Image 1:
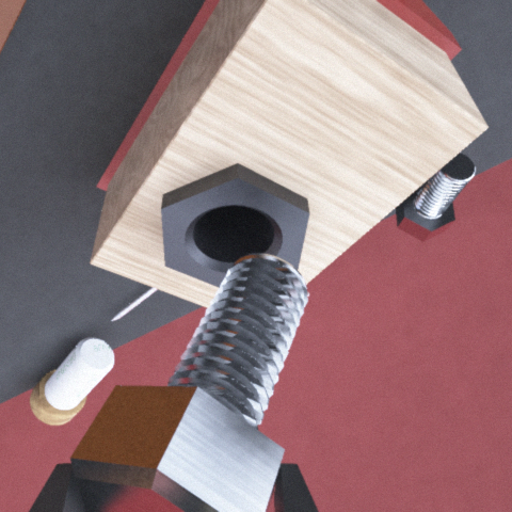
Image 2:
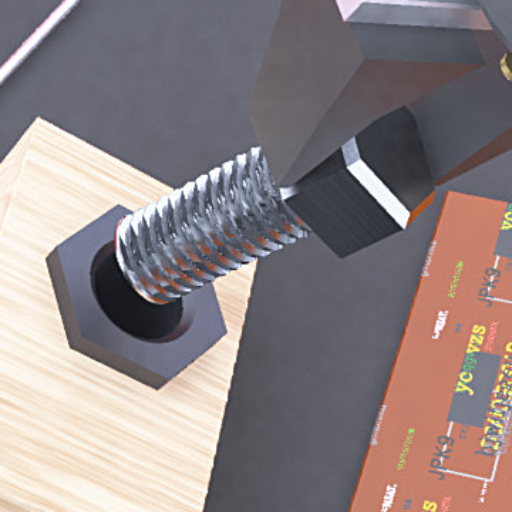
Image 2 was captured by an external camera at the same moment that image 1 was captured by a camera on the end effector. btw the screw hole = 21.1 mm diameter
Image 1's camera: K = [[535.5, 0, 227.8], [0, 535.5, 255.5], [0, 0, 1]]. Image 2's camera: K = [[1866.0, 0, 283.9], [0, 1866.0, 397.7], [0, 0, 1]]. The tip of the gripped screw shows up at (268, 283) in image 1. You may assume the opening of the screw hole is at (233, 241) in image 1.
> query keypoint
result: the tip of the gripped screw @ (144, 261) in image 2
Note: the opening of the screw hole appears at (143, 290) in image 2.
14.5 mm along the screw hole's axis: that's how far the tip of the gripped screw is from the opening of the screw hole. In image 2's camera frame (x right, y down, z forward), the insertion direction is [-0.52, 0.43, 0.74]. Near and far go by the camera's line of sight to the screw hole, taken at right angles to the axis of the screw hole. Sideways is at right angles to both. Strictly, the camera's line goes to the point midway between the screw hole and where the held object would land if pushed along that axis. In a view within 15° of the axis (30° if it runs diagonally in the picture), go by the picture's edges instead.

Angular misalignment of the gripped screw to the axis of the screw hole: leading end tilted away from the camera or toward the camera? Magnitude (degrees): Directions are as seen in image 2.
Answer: Toward, 15°

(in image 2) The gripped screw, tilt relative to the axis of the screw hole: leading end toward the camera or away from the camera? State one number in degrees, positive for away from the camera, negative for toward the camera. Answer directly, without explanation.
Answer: -15

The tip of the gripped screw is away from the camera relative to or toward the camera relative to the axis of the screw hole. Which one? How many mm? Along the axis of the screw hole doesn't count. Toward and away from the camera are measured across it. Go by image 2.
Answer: Toward, 7 mm

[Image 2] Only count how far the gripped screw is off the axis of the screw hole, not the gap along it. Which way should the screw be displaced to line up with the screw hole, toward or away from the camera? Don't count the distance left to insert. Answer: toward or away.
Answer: away

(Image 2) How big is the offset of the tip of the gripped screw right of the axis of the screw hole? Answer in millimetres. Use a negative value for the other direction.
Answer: -4

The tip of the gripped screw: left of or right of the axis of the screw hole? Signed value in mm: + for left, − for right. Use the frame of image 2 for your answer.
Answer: 4

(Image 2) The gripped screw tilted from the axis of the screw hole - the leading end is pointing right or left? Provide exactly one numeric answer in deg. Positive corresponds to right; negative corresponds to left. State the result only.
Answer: -16

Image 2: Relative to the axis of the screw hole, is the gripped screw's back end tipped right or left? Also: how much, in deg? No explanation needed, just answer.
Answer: Right, 16°
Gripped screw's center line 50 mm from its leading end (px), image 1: (180, 475)
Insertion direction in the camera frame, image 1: [0.00, -0.74, 0.68]
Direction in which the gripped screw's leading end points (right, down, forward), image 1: [0.36, -0.63, 0.69]
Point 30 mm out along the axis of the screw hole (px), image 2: (214, 218)
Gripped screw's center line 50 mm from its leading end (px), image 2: (346, 158)
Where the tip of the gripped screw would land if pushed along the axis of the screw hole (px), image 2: (111, 294)
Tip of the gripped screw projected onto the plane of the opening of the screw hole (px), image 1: (265, 239)
